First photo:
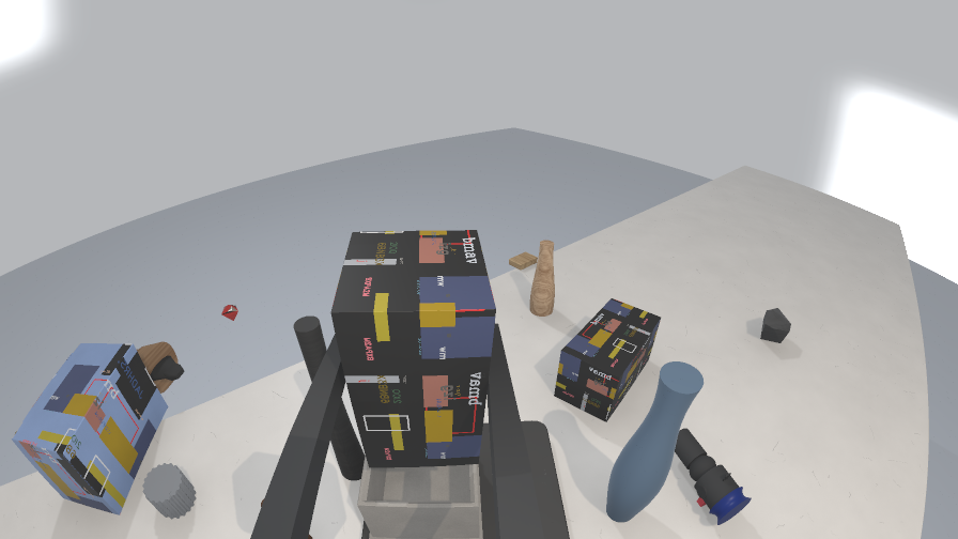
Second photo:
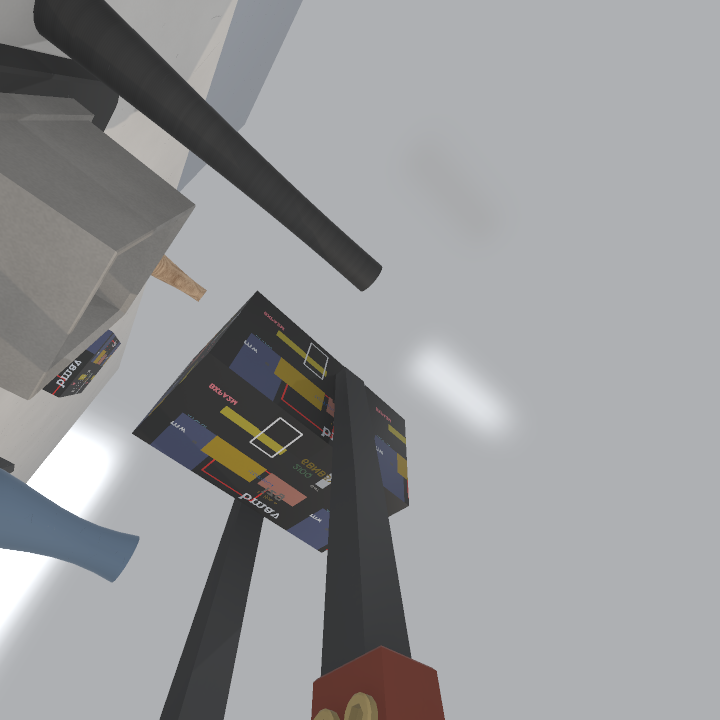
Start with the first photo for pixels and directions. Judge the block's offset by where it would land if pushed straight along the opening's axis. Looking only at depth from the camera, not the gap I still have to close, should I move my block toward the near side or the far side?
Toward the far side.

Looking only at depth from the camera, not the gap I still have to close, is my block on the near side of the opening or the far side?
It's on the near side.

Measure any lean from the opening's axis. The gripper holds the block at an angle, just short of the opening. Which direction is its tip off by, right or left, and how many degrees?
Left, 3 degrees

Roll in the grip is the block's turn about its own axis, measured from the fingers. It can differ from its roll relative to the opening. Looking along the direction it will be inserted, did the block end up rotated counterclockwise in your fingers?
Yes

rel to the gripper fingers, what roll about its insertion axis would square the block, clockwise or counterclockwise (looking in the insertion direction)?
clockwise

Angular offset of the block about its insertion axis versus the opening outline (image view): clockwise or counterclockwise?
counterclockwise

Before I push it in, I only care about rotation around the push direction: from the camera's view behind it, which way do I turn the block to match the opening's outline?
Clockwise

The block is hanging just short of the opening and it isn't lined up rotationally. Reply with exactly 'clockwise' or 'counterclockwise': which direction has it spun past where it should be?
counterclockwise

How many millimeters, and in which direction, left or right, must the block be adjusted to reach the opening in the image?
4.0 mm, left

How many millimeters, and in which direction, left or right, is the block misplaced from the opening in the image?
4.0 mm, right

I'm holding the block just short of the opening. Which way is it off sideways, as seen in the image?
Right.

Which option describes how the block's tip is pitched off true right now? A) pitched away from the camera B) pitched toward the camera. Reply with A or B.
A

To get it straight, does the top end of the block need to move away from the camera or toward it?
Away

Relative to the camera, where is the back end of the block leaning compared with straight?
Toward the camera
